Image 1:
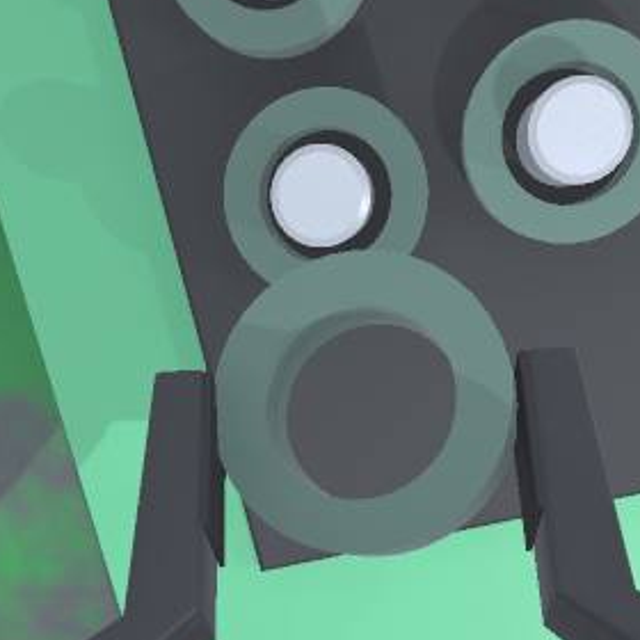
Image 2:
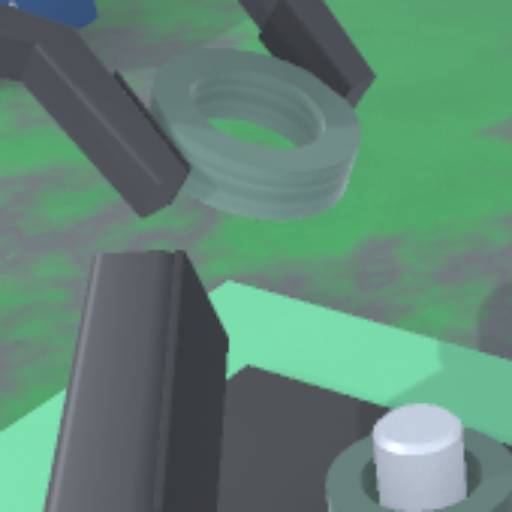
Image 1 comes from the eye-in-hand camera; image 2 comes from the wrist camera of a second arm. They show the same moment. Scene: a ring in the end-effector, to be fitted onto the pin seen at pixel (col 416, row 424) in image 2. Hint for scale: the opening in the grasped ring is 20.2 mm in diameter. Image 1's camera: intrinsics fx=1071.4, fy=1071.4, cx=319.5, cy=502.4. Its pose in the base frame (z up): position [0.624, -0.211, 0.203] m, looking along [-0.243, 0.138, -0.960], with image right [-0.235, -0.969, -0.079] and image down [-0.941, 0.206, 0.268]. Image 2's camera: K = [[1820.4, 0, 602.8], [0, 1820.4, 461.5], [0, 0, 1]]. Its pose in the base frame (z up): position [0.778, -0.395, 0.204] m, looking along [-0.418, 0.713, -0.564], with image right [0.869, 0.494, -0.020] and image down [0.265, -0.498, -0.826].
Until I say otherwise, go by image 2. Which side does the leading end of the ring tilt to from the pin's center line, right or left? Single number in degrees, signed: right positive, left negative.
-20

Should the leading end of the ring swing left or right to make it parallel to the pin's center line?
Right

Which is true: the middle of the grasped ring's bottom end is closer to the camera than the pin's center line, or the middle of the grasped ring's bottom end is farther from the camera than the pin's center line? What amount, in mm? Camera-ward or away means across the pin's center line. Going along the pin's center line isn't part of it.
Farther, 13.1 mm

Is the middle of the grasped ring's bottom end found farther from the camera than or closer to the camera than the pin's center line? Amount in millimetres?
Farther, 13.1 mm

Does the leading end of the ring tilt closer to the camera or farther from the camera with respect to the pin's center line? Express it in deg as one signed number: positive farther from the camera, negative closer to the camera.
+10

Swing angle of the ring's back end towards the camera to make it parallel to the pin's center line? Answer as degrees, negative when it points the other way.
-10

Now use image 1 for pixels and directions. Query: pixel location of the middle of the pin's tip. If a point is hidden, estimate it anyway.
[319, 196]

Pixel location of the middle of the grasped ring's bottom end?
[374, 414]

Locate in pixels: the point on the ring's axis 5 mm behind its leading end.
[365, 407]

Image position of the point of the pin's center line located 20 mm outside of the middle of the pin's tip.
[307, 194]

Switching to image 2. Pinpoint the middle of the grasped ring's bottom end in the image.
[245, 157]

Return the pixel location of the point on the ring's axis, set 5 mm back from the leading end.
[252, 130]

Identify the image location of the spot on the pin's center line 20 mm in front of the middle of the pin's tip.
[406, 315]

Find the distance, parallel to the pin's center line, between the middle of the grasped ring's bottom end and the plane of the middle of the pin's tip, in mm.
42.7 mm

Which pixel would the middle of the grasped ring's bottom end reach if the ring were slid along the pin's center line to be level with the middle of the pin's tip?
[279, 396]

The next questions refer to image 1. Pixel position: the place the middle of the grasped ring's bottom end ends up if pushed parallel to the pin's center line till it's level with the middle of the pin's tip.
[383, 360]

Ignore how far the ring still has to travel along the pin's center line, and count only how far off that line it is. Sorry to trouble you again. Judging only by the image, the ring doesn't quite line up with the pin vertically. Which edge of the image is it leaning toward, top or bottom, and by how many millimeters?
Bottom, 23.4 mm
